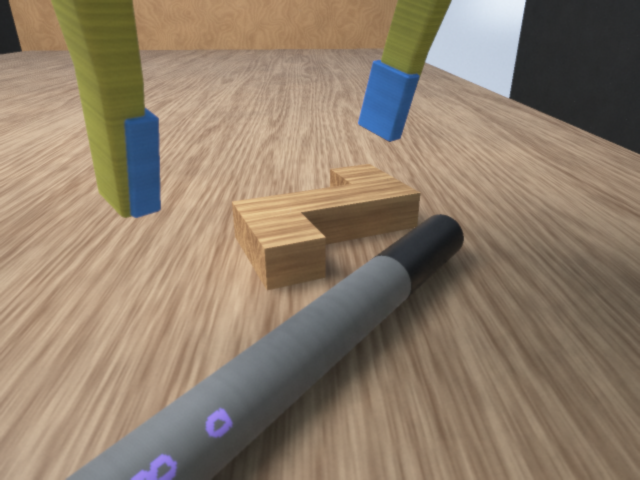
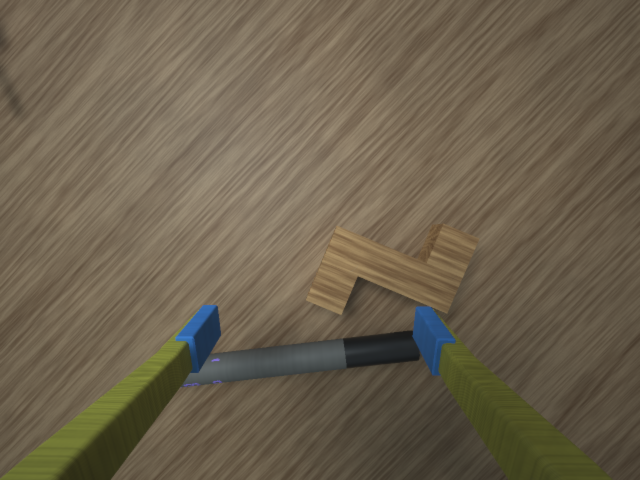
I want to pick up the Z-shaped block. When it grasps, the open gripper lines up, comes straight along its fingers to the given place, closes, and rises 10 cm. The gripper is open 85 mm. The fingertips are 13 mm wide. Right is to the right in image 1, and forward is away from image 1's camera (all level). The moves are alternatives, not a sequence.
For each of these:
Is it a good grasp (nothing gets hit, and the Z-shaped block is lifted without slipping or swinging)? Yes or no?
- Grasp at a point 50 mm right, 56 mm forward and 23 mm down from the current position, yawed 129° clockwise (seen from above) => No
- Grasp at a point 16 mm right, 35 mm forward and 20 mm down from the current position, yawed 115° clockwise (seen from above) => No
